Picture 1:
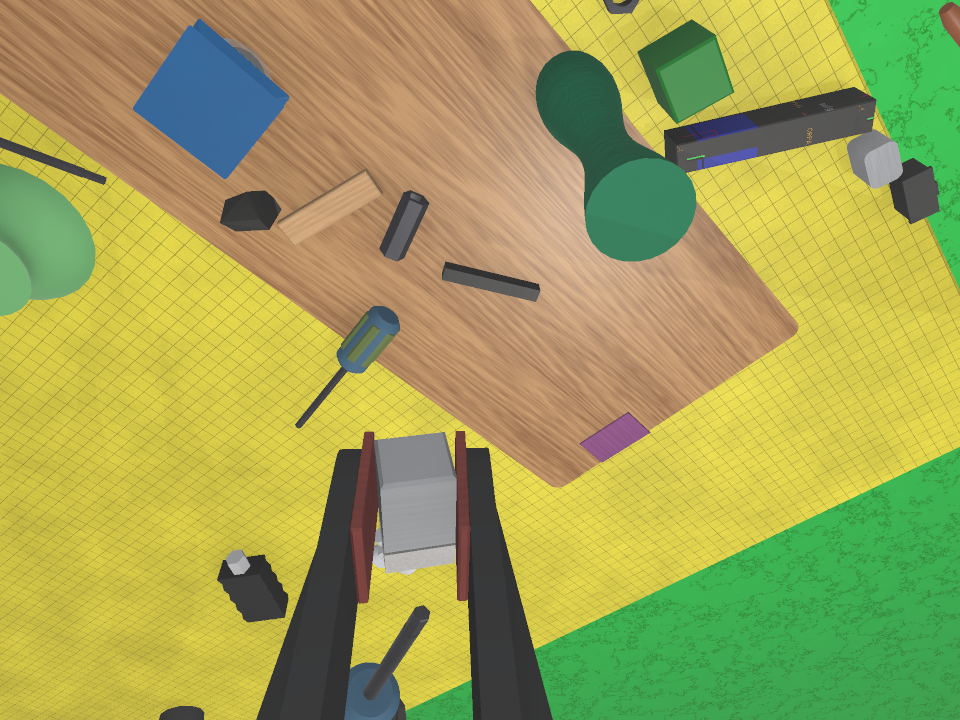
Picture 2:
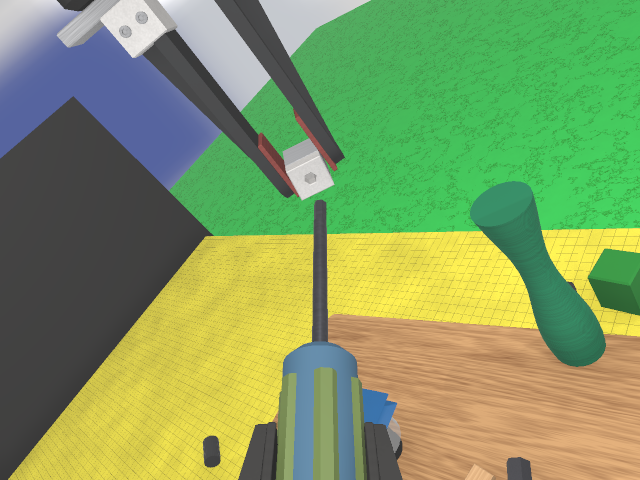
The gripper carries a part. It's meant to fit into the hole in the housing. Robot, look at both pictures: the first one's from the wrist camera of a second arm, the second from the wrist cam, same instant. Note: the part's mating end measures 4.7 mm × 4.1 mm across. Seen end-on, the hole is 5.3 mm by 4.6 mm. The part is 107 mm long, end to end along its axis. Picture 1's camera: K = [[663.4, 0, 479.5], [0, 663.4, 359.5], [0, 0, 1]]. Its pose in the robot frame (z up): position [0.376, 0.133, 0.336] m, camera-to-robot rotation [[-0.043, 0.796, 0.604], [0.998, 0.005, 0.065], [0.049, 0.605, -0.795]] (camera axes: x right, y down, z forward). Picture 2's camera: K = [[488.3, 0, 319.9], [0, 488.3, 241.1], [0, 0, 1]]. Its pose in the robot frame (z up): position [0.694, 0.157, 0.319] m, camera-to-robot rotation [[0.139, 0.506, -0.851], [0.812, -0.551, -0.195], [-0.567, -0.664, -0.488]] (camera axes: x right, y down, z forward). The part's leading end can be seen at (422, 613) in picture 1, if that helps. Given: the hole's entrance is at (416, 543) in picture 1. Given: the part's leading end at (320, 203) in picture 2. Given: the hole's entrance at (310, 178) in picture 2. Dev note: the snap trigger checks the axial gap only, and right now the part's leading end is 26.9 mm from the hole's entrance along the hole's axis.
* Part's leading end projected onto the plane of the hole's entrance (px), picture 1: (421, 544)
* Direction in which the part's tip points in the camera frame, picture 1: [0.32, -0.66, -0.68]
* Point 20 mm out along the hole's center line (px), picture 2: (316, 198)

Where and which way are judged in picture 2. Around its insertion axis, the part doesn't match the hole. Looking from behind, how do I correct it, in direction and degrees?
Counter-clockwise by 10°

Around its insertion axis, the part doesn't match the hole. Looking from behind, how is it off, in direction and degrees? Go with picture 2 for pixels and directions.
Clockwise by 10°
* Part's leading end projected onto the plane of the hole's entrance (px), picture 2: (312, 176)

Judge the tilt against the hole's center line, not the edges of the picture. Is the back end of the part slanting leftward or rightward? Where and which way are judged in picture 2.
It slants leftward.

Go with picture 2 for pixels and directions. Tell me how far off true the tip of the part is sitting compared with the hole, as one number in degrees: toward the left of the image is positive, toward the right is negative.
-11°
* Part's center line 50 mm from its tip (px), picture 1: (379, 678)

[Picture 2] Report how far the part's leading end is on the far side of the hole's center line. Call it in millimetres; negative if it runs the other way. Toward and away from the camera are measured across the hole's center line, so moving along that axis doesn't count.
-0.8
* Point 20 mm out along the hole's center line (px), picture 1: (417, 595)
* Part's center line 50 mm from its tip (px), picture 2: (320, 315)

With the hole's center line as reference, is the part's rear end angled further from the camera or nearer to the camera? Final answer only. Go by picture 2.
Further

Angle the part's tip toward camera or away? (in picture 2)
away

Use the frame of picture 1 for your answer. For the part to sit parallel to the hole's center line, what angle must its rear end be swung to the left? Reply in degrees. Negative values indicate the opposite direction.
-15

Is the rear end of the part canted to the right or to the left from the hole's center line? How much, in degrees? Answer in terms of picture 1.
Left, 15 degrees
